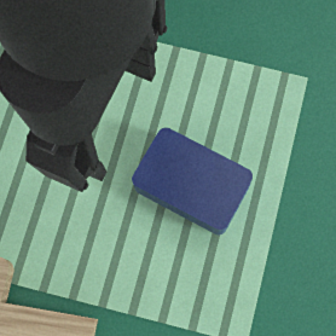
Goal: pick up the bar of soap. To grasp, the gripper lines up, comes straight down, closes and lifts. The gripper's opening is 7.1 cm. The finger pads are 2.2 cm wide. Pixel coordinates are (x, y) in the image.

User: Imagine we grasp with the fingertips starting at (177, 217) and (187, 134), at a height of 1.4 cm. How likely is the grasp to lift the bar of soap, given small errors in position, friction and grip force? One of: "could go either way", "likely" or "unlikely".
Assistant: could go either way
